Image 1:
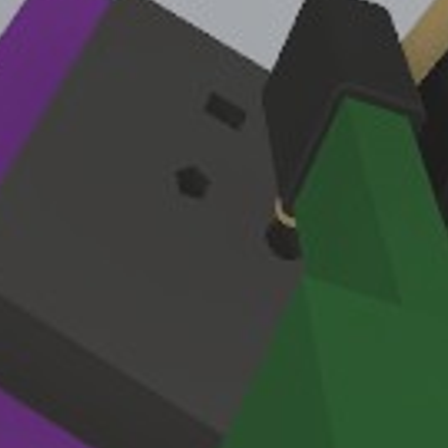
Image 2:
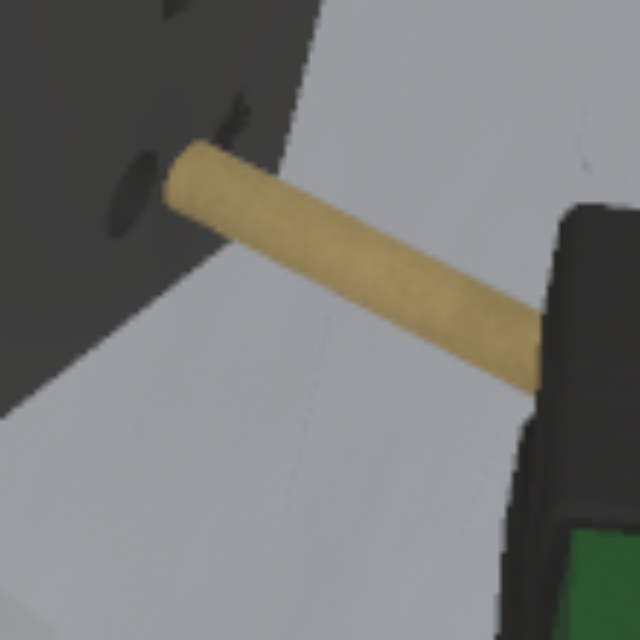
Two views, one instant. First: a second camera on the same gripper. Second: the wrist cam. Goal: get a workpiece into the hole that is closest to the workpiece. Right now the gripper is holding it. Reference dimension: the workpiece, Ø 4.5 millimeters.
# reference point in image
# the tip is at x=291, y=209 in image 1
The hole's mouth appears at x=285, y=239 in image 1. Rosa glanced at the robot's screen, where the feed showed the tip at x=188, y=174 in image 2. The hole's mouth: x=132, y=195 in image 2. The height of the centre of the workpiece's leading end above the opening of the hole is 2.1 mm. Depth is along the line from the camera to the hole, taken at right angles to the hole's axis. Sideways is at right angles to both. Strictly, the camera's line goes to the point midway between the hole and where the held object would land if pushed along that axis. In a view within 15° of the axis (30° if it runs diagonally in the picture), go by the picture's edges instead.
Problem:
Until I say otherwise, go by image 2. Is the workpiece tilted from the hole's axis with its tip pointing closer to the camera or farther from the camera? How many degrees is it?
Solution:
Farther, 10 deg

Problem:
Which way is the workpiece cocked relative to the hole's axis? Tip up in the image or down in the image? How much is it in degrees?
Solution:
Up, 4 deg

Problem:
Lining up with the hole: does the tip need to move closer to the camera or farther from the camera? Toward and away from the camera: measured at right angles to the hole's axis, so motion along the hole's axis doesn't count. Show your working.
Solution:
Image 2: tip at x=188, y=174, hole at x=132, y=195
Image 1: tip at x=291, y=209, hole at x=285, y=239
Let g be the gap along the axis, d the offset away from image 2's camera, and s the offset downward in image 2
s ≈ -2.4 mm
In image 2 it looks 2.7 mm out along the axis: 0.94 g + 0.35 d = 2.7
In image 1 it looks 3.4 mm out along the axis: 0.64 g + 0.74 d - 0.21 s = 3.4
Solving: g = 2.1 mm, d = 2.1 mm
=> Closer
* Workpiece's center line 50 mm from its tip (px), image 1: x=436, y=29
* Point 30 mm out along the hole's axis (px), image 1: x=384, y=108
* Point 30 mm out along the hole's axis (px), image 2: x=575, y=379
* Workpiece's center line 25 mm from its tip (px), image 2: x=519, y=345
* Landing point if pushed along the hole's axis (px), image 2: x=159, y=162
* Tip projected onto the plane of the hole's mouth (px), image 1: x=285, y=218
